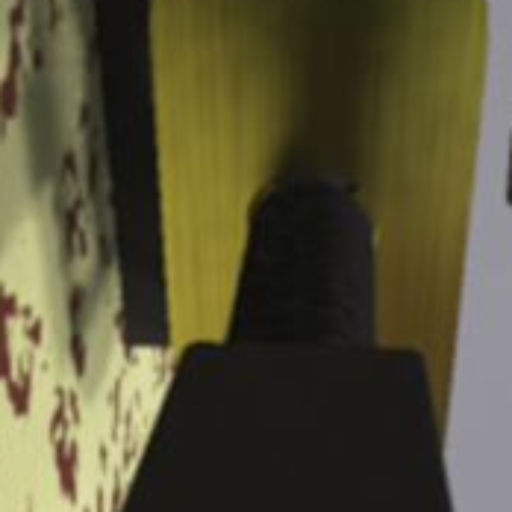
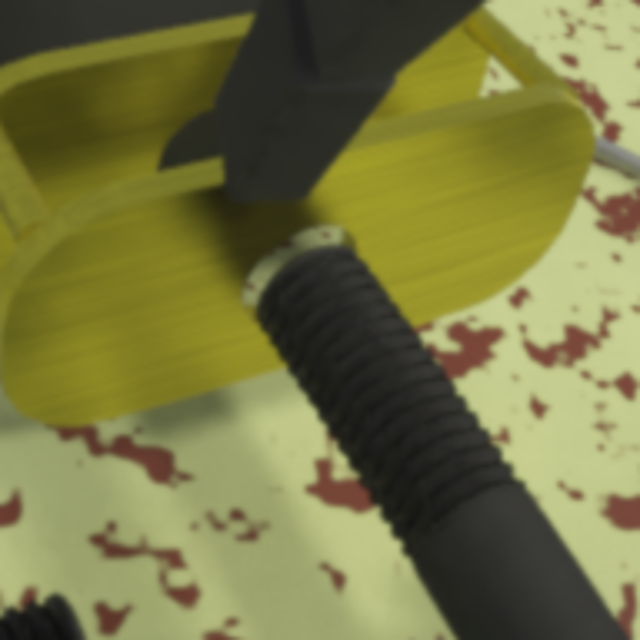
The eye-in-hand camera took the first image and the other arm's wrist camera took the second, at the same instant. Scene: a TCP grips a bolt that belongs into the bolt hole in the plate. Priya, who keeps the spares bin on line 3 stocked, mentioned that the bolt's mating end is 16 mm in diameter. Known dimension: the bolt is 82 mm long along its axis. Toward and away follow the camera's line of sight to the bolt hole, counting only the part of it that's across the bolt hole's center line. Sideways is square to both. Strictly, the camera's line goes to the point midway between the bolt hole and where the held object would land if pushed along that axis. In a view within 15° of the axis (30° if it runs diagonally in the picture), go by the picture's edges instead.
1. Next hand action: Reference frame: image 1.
It's lined up and straight, so push it straight in.
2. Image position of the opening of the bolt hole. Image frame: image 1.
(311, 230)
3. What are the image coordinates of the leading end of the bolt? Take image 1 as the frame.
(310, 236)
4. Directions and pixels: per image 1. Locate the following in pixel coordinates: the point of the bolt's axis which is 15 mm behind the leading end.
(305, 296)
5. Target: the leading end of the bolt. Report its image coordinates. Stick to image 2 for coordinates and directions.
(307, 287)
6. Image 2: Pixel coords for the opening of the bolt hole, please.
(300, 277)
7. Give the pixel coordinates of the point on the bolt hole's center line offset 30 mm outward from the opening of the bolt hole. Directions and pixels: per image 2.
(423, 453)
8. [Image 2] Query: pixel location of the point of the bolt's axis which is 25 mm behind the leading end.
(408, 434)
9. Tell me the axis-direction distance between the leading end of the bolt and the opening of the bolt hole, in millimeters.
2
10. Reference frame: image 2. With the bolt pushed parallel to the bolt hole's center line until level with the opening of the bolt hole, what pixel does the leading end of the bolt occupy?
(300, 277)
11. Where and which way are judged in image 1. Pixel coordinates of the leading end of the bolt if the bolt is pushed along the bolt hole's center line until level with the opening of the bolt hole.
(311, 229)
